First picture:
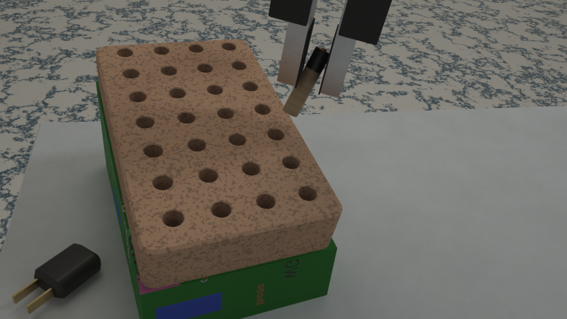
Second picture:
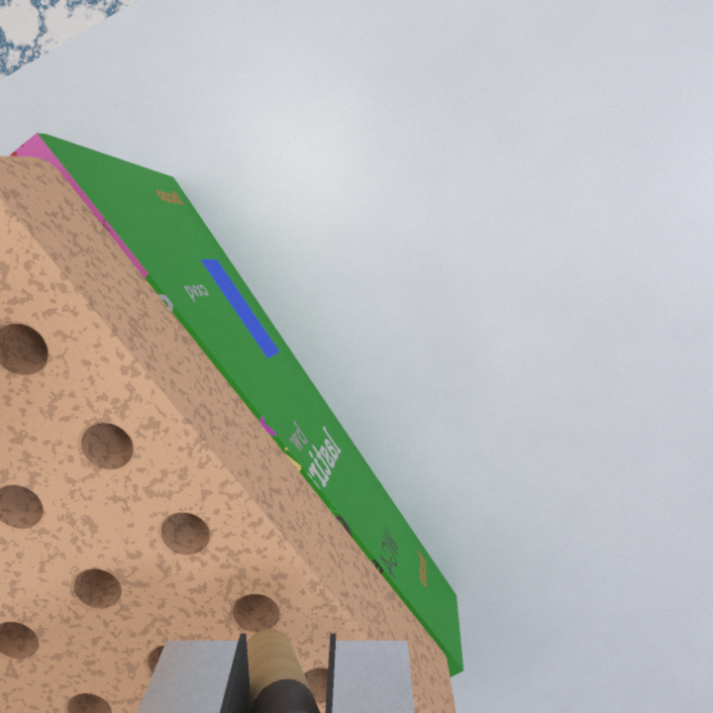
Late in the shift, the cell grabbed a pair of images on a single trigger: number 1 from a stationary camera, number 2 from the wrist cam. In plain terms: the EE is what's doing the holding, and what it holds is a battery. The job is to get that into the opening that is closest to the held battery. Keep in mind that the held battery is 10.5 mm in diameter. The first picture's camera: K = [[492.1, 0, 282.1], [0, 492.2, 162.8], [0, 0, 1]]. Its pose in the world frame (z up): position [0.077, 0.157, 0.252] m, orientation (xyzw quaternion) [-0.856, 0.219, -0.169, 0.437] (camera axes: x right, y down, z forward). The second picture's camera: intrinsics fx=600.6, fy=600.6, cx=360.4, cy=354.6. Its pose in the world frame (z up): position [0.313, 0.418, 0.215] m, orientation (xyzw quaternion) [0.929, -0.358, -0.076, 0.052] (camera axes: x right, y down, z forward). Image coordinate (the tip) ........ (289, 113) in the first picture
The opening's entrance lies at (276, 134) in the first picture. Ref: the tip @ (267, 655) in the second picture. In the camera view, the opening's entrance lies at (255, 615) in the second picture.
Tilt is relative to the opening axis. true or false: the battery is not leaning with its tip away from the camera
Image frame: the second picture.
false

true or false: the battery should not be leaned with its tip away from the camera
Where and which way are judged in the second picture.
true

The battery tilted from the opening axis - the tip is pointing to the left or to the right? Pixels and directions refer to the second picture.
Left

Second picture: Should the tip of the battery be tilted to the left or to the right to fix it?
The tip should be tilted to the right.

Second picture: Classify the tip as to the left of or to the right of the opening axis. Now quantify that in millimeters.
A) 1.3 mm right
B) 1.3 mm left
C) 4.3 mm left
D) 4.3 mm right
D

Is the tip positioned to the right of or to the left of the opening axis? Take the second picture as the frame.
Right

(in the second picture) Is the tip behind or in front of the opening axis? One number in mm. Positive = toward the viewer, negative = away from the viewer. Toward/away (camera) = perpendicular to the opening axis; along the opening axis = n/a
+5.0

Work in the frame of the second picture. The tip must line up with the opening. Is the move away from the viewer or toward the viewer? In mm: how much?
Away, 5.0 mm
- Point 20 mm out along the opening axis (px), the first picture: (281, 109)
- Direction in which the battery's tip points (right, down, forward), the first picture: [-0.47, 0.84, 0.27]
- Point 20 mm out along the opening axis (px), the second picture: (239, 686)
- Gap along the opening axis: 16.2 mm
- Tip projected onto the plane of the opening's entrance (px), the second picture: (277, 601)
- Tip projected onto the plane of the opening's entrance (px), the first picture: (285, 132)

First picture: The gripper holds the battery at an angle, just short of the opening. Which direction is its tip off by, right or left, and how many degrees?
Left, 16 degrees

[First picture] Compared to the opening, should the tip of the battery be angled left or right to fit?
Right.
